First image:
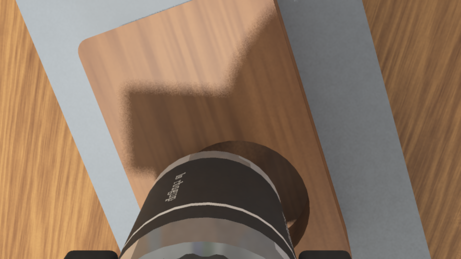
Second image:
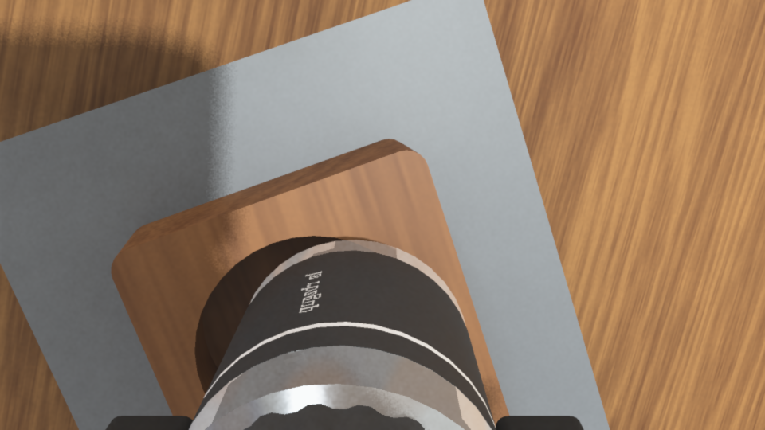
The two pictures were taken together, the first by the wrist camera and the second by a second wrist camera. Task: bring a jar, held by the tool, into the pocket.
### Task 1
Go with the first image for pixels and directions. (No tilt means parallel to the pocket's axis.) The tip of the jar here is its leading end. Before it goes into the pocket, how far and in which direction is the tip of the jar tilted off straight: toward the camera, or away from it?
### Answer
5° away from the camera
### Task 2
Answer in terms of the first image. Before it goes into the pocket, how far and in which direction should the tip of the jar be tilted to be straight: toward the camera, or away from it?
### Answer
5° toward the camera
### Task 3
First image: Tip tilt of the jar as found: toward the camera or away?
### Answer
As found, the tip is tilted 5° away from the camera.
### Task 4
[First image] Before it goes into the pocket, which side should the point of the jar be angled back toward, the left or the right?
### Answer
It should be angled back toward the right.
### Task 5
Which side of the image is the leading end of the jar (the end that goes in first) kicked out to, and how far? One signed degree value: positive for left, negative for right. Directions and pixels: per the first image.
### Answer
7°
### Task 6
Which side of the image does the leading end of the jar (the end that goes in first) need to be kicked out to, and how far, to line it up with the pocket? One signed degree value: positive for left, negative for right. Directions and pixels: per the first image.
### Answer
-7°
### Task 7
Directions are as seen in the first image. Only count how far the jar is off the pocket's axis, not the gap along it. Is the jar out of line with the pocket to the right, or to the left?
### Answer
left
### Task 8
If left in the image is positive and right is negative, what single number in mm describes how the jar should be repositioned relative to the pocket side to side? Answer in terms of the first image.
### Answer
-5.9 mm
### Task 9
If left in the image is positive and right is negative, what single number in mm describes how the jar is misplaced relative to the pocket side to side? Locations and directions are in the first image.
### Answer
+5.9 mm
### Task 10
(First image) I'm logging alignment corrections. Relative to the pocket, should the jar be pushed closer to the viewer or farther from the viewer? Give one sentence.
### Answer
It should be pushed closer to the viewer.
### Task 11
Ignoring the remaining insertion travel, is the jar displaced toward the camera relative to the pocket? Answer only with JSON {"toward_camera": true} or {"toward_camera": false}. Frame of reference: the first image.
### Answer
{"toward_camera": false}
